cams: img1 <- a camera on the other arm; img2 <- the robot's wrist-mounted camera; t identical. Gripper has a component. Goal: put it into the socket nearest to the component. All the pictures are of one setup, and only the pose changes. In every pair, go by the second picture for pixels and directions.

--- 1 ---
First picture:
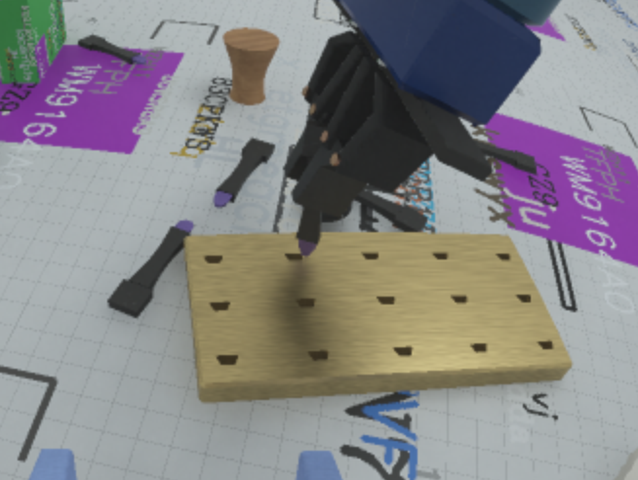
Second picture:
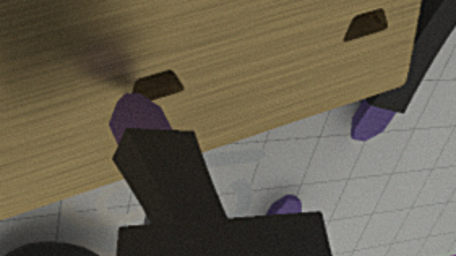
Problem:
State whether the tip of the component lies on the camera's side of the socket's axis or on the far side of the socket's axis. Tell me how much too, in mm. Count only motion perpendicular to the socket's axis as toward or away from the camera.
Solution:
camera's side, 2 mm
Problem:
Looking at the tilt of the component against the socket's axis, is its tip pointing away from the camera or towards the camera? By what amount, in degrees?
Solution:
towards, 7 degrees
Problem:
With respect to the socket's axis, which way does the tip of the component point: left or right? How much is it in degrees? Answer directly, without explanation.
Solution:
right, 3 degrees
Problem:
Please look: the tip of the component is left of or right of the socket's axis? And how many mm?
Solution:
left, 4 mm
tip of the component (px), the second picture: [131, 98]

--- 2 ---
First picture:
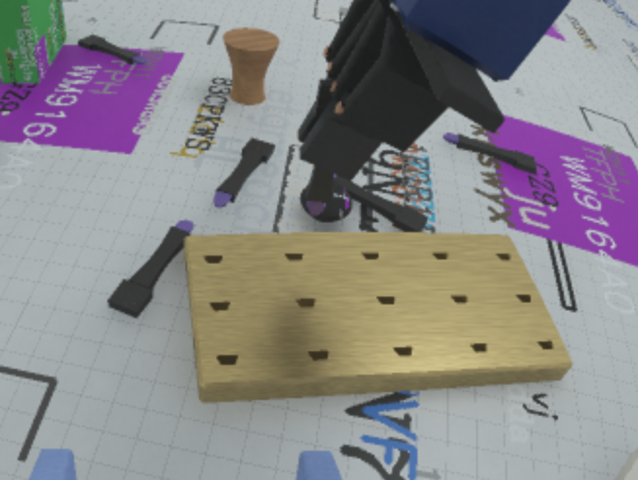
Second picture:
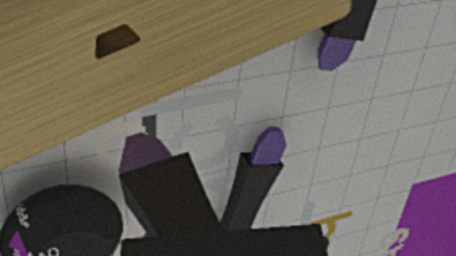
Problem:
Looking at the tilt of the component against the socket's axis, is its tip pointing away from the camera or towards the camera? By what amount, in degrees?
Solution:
away, 1 degree
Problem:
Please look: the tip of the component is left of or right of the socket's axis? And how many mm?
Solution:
left, 5 mm
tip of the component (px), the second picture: [135, 139]

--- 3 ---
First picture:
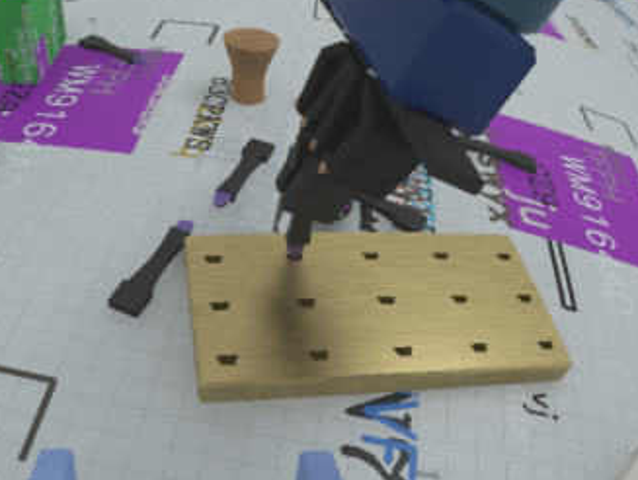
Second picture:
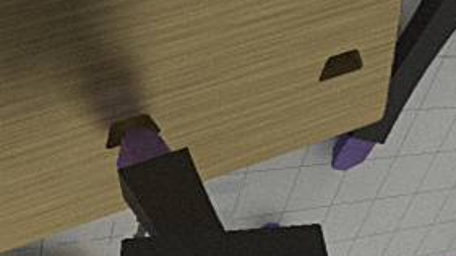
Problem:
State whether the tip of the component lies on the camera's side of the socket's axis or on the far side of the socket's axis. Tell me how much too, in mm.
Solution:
0 mm
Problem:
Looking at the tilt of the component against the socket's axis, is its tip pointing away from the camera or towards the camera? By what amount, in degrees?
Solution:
0 degrees
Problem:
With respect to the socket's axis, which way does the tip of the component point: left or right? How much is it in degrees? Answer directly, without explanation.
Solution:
0 degrees
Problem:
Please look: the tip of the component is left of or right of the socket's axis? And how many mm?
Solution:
0 mm
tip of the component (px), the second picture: [133, 133]

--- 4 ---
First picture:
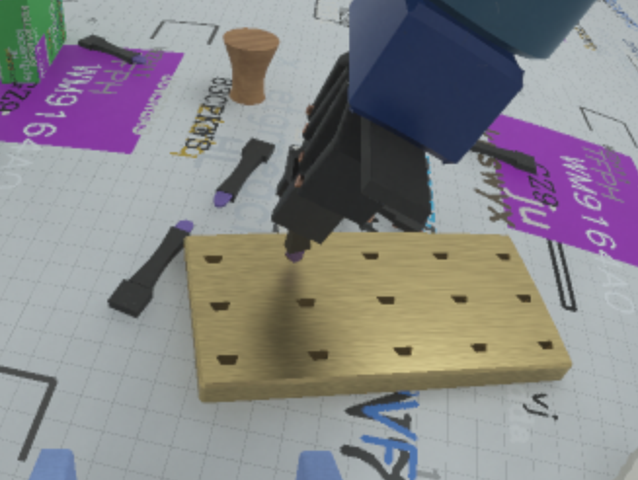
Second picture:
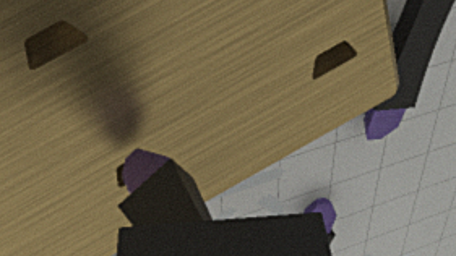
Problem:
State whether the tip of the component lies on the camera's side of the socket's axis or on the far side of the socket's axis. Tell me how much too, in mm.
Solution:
camera's side, 5 mm
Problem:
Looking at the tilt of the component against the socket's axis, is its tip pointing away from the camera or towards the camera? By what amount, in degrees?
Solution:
away, 5 degrees
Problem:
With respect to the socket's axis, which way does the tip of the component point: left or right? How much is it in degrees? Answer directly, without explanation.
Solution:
left, 3 degrees
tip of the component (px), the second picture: [134, 156]
